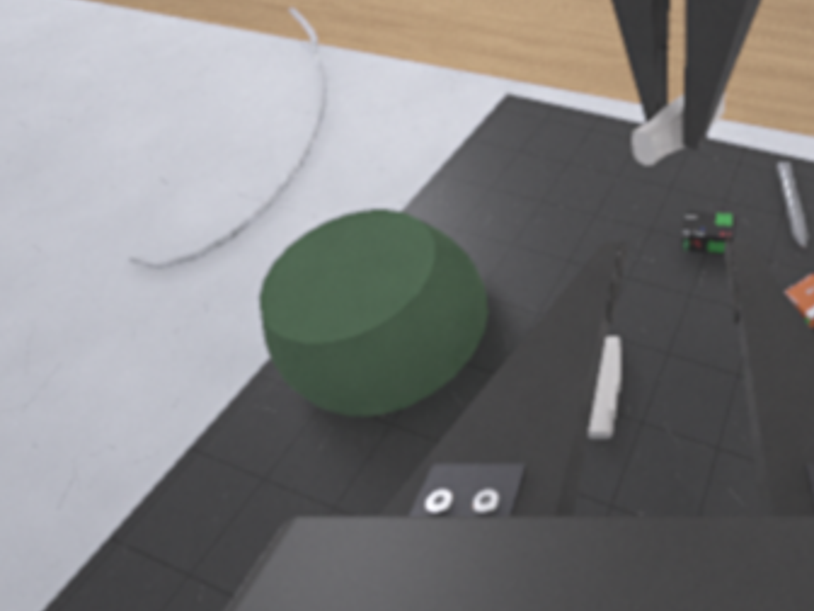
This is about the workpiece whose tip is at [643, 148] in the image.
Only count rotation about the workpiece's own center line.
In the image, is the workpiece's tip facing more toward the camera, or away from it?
Toward
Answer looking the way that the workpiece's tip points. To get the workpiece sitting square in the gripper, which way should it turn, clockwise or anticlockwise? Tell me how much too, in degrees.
Anticlockwise, 9 deg
